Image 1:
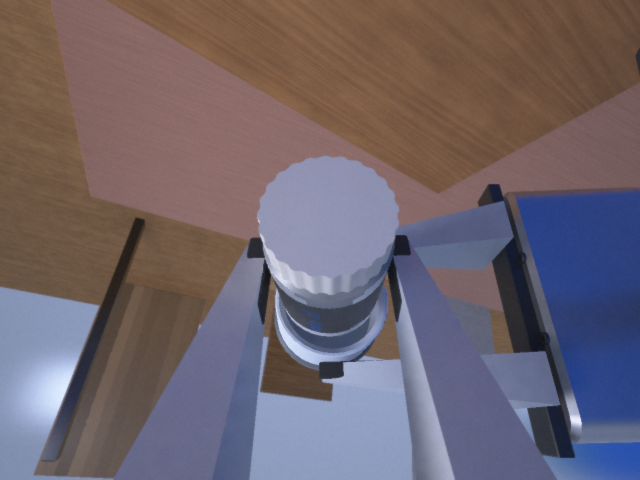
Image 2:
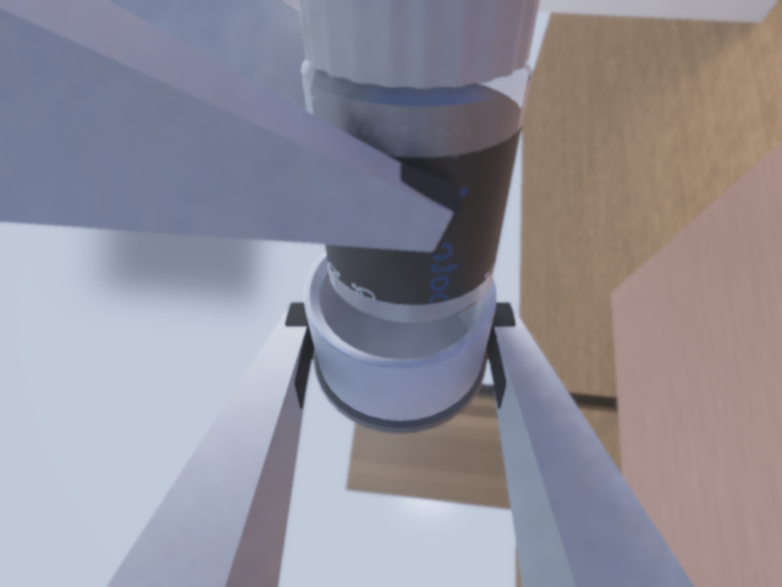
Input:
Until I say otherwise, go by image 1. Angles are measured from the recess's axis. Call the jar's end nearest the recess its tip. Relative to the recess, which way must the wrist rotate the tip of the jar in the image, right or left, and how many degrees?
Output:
Left, 5 degrees
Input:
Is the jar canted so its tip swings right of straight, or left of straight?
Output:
Right
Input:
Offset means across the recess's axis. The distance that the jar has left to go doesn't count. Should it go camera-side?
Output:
Yes.
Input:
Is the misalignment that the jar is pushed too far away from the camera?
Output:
Yes
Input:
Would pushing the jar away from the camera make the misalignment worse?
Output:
Yes
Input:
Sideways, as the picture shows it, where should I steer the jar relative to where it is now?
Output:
Further right
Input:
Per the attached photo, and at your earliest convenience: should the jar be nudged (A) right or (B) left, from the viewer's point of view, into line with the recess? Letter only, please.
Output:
A
